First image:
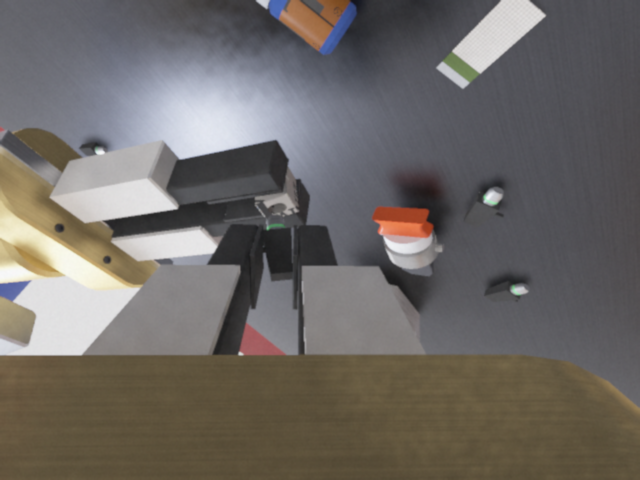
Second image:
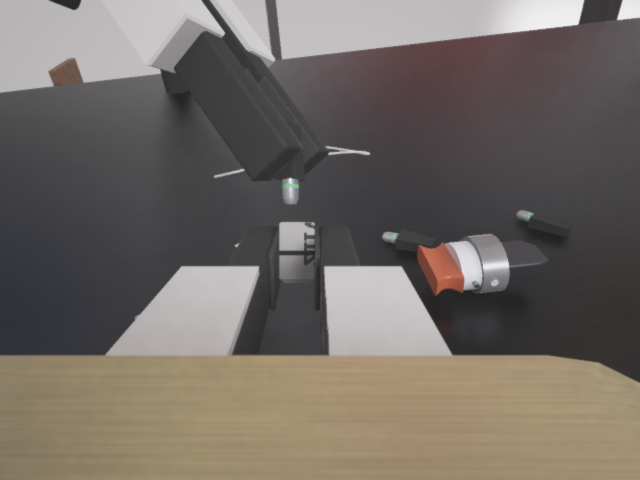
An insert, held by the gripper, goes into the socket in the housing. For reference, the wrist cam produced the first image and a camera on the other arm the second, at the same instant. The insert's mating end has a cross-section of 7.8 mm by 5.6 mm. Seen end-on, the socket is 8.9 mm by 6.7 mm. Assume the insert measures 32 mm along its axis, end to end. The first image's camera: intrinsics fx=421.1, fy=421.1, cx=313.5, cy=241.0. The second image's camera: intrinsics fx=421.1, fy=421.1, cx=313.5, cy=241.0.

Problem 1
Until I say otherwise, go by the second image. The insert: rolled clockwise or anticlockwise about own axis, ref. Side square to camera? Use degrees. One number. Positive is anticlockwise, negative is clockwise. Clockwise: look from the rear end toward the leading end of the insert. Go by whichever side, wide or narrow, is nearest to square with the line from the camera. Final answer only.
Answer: -27

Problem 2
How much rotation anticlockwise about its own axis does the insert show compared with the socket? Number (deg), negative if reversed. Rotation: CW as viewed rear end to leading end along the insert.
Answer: -24

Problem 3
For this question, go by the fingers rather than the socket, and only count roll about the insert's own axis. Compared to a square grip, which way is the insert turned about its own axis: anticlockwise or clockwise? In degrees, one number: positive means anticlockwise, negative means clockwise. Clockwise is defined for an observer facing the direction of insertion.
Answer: 0

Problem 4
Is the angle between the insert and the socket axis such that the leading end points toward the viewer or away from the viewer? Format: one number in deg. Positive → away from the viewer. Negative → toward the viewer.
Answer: -3

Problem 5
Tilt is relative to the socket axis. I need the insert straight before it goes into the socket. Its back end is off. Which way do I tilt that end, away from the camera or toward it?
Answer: Toward the camera.

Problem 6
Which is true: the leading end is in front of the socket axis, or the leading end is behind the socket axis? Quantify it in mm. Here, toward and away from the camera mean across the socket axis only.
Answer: In front, 0.2 mm
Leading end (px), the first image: (274, 217)
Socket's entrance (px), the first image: (277, 208)
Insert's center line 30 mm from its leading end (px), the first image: (281, 272)
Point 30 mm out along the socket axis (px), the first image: (281, 262)
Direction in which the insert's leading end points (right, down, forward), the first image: [-0.15, -0.78, 0.61]
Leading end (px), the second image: (290, 204)
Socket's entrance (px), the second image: (297, 222)
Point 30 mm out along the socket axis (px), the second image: (297, 147)
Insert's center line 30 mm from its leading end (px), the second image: (289, 130)
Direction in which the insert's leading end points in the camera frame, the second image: [0.01, 1.00, 0.02]
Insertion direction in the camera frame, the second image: [0.00, 1.00, 0.07]
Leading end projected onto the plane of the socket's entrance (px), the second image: (290, 222)
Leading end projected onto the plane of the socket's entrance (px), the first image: (274, 205)

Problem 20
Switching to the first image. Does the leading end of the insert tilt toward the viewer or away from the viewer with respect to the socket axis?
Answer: Away
